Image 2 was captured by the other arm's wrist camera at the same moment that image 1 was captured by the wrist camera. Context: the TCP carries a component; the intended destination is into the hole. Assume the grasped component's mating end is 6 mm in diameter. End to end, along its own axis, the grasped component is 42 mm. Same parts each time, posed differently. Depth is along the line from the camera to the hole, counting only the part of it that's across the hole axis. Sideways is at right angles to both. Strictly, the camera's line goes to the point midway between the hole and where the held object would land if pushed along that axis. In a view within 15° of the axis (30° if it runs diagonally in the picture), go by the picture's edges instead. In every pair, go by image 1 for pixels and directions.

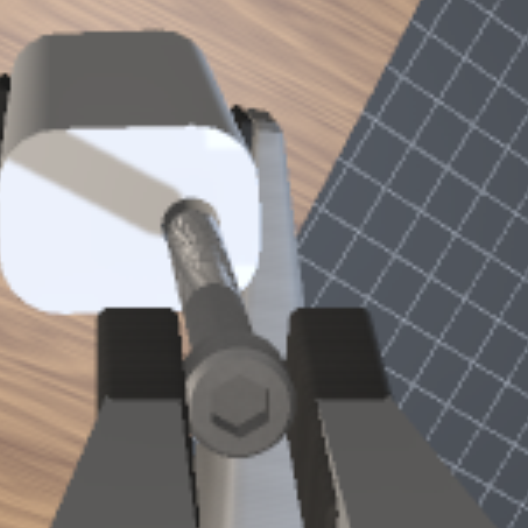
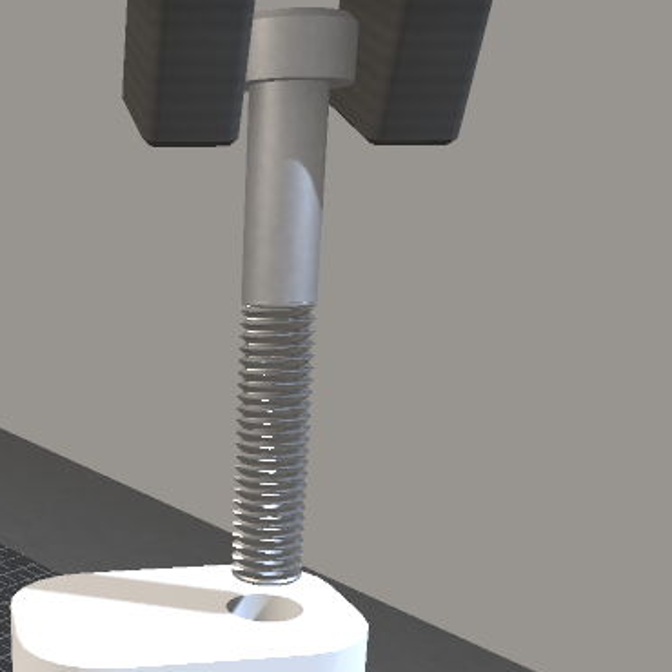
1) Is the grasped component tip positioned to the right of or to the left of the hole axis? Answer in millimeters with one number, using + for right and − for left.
0.0
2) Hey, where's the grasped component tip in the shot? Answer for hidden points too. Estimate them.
(193, 235)
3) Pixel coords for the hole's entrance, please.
(190, 226)
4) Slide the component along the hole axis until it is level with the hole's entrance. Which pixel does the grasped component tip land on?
(190, 226)

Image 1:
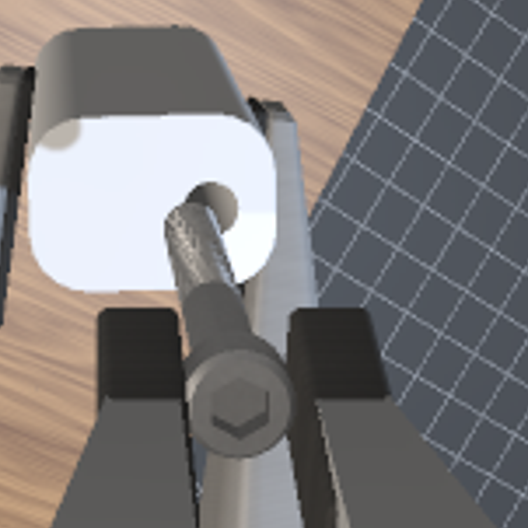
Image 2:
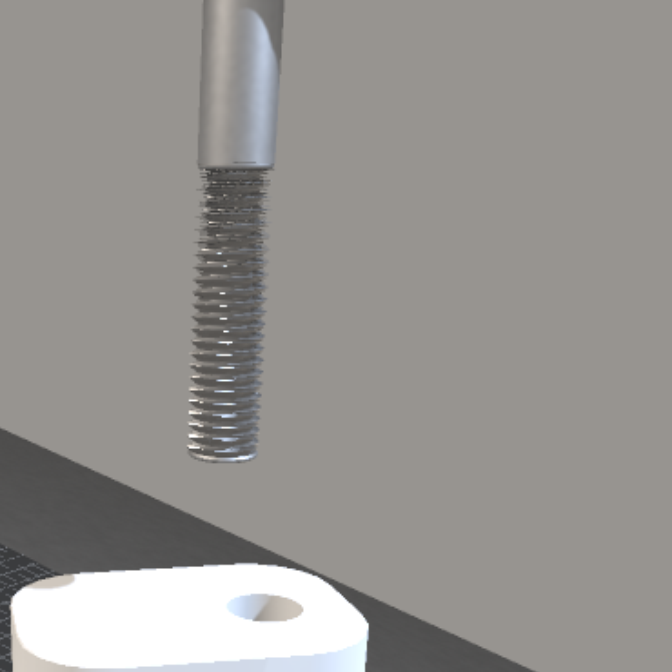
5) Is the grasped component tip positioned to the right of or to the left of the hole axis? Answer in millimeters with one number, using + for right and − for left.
-2.8
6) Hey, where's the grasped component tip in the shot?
(190, 227)
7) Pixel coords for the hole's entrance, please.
(211, 209)
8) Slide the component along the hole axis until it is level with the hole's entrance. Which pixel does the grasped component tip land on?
(180, 191)

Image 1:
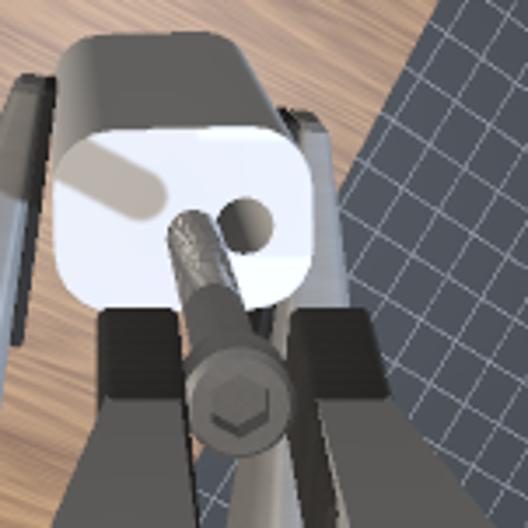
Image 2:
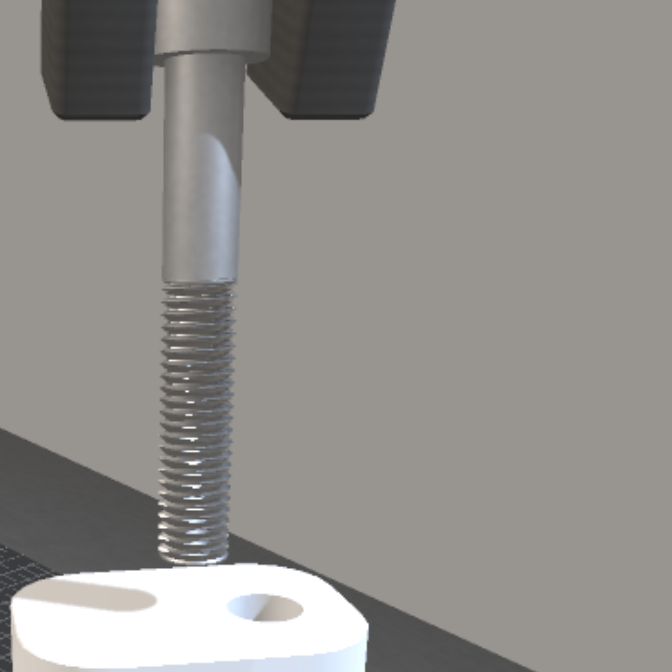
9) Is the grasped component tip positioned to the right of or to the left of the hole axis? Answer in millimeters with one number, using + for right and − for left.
-5.7
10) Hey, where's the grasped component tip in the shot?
(193, 235)
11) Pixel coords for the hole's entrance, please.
(244, 226)
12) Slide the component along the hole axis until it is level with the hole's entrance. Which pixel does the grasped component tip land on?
(189, 221)

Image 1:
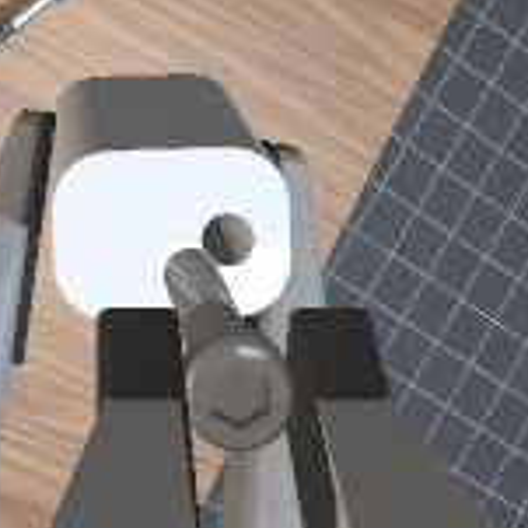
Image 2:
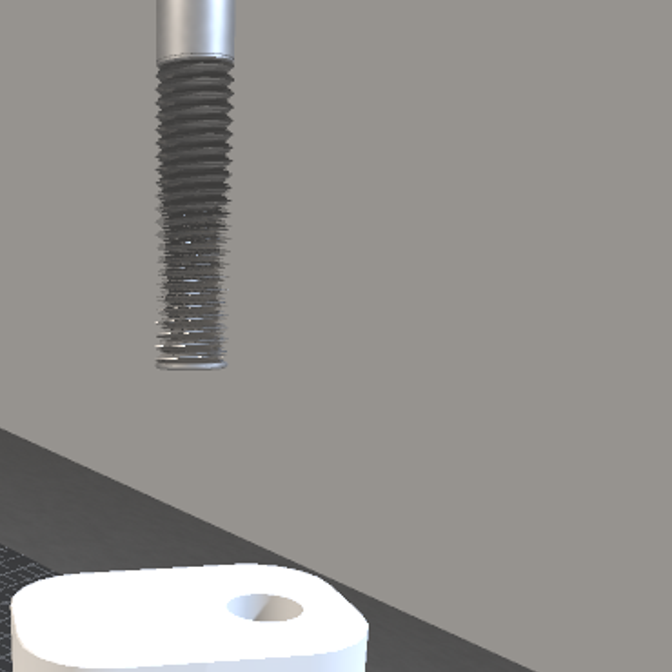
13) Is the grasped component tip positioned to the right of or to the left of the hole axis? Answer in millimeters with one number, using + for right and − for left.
-5.4
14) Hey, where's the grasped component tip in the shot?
(190, 274)
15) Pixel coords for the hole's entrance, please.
(228, 239)
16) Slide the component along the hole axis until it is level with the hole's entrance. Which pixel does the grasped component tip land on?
(175, 224)
